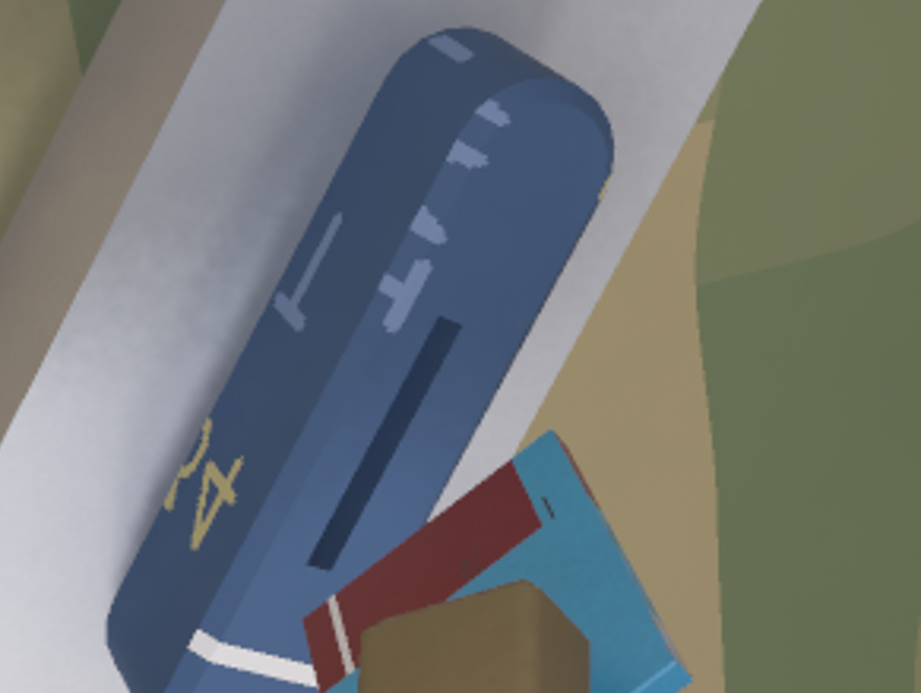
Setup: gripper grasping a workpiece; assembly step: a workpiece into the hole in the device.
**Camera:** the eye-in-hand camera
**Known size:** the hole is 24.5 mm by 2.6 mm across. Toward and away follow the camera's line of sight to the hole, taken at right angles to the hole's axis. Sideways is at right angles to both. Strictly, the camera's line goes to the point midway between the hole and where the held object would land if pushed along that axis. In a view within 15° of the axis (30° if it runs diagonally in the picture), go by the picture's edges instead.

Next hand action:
Swing the workpiece's tail end 10 degrees right and 10 degrees away from the camera, pivoting on its leading end. Turn it 23 degrees counterclockwise, as seen from its tail end. Shift the workpiece 1.5 mm right and 4.4 mm away from the camera. Then slide it straight in.
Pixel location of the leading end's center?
(433, 531)
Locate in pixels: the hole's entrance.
(384, 445)
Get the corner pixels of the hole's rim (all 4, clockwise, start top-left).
(438, 315), (463, 325), (330, 571), (305, 564)
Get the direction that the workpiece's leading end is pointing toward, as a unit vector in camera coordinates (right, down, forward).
[-0.22, -0.35, 0.91]
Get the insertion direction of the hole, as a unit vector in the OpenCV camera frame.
[-0.45, -0.36, 0.82]
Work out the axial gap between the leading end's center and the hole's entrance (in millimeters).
18.3 mm
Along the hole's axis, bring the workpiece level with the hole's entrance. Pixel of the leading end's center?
(342, 425)
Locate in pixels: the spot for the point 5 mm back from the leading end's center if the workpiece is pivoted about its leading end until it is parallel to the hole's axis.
(462, 564)
